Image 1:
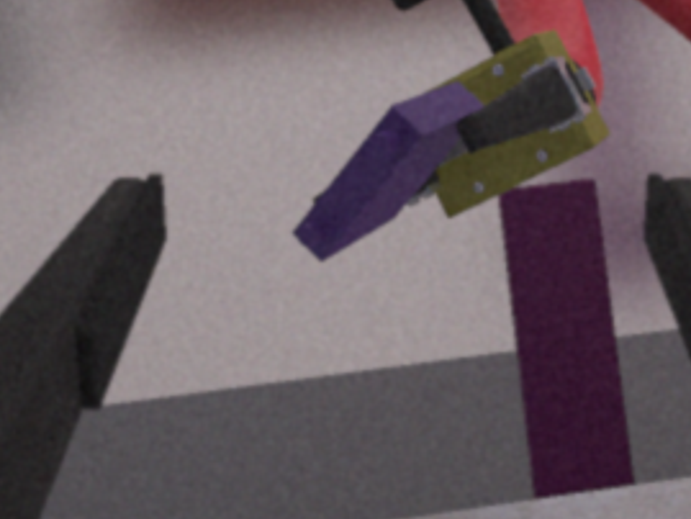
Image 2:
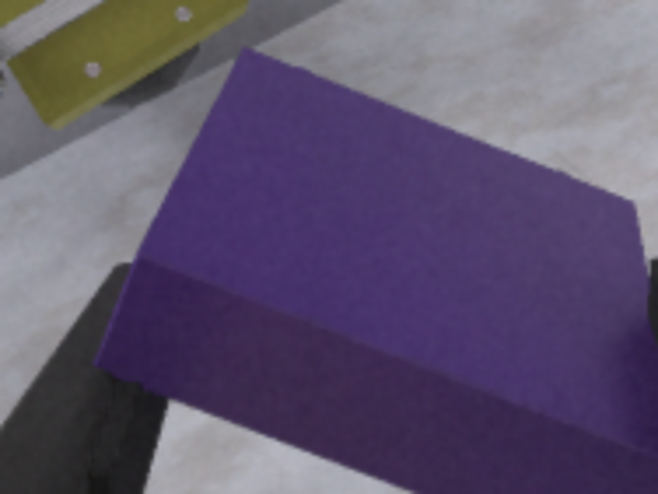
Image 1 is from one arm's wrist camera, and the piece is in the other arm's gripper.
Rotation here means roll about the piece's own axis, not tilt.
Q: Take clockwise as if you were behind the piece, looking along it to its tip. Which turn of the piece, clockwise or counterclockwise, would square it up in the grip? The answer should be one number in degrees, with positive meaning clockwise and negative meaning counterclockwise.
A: -22

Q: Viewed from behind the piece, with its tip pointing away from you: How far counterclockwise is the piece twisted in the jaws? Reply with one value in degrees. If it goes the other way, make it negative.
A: -22

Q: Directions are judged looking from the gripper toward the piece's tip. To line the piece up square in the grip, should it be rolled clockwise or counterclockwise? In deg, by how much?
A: 22° counterclockwise
